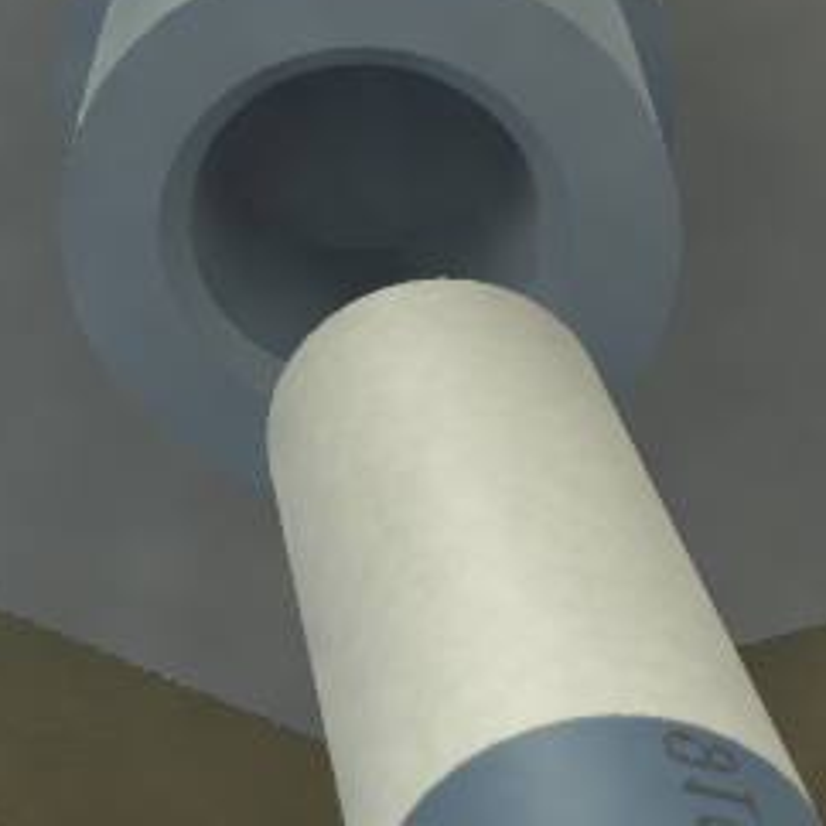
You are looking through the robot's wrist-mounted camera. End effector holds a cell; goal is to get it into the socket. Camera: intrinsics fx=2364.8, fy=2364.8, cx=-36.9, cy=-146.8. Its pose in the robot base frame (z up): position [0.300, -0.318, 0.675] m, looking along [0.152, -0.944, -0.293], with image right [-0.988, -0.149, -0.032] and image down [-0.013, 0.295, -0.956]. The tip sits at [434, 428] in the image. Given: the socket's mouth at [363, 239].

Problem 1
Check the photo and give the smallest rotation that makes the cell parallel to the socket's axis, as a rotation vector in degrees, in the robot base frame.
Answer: [-1, 0, -8]
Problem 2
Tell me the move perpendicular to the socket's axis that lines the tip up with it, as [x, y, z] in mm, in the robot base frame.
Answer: [2.9, 0.0, 2.1]
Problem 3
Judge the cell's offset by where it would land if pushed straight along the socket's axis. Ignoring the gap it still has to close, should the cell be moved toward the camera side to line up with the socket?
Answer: Yes
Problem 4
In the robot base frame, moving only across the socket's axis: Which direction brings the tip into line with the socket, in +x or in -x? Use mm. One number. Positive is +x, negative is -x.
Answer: 3
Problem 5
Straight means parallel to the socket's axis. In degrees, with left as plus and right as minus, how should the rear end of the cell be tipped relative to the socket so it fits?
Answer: +8°
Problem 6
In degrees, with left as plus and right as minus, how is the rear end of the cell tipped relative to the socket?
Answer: -8°
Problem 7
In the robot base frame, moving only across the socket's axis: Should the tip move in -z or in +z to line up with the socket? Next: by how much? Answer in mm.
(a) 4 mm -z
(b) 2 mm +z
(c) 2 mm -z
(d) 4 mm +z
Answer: b
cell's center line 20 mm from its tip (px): [538, 725]
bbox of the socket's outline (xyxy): [188, 76, 544, 395]
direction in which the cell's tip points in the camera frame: [0.01, -0.27, 0.96]
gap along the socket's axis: 13 mm
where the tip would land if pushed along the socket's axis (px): [423, 281]
